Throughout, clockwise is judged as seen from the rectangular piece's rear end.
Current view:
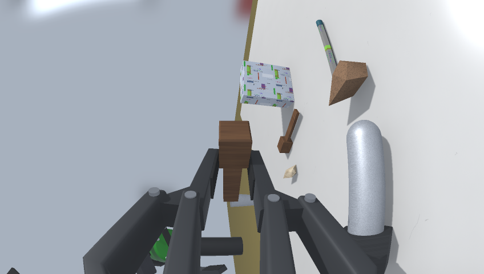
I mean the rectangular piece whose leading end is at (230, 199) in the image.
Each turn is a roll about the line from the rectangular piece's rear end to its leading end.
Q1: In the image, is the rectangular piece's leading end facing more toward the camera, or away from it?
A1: away
